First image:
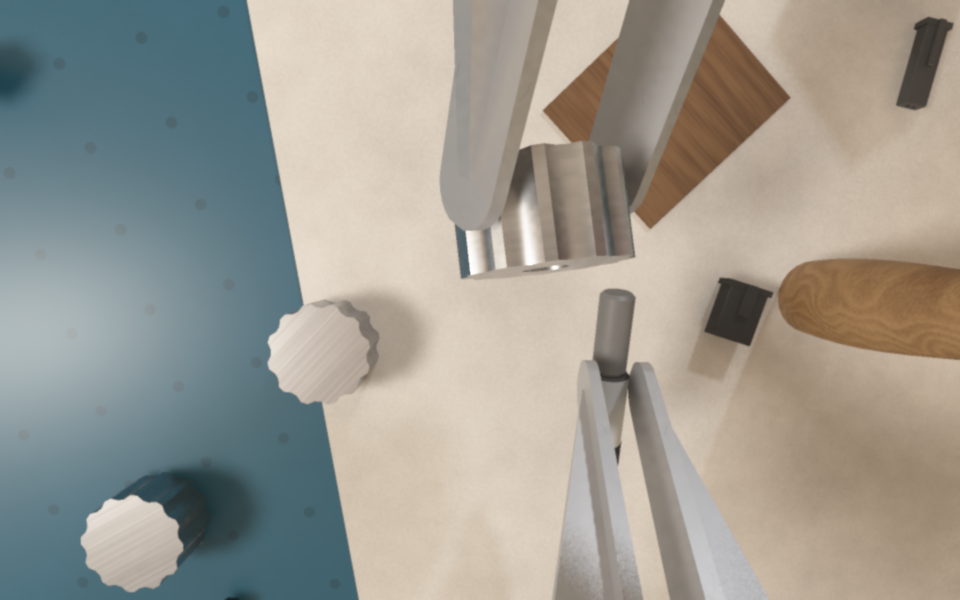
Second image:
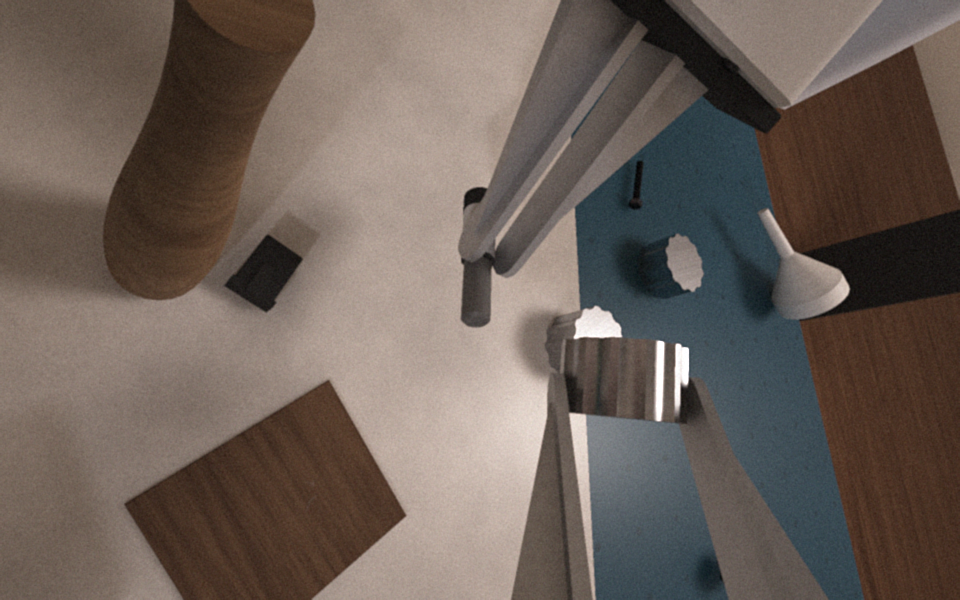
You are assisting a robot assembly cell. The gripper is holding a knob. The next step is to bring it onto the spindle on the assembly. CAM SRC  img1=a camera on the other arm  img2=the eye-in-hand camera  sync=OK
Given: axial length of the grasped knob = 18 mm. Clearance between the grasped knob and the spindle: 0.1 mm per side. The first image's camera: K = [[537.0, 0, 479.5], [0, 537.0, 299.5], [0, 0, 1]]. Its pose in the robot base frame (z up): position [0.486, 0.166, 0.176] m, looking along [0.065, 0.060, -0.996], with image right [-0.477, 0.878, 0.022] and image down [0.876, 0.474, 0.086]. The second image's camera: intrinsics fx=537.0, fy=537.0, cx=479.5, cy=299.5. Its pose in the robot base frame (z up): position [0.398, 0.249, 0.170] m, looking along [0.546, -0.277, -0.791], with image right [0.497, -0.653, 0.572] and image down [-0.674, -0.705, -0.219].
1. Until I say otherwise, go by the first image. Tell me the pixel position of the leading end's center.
(546, 268)
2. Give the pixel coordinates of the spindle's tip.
(618, 292)
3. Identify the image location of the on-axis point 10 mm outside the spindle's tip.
(622, 251)
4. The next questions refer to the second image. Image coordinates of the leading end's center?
(622, 346)
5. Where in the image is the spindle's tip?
(475, 321)
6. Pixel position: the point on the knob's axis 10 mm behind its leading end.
(621, 386)
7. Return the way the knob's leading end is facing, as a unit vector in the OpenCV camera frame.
[0.09, -0.98, 0.20]
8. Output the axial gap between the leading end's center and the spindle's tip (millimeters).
13
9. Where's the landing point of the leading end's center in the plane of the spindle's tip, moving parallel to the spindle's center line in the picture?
(617, 301)
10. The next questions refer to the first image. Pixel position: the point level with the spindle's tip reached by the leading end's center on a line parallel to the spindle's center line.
(541, 337)
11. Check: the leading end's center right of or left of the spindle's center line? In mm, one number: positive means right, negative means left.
-15
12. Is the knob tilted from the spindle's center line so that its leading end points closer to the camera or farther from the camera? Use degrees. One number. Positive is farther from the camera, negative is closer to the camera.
-16
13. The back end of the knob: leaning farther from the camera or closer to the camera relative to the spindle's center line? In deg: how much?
16° farther
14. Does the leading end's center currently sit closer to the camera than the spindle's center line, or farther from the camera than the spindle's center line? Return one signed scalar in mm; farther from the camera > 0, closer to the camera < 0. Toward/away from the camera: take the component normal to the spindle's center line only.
-37
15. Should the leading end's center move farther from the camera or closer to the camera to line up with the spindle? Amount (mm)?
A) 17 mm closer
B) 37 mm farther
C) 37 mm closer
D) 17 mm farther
B
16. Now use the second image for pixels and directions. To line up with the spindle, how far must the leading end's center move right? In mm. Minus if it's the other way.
-39
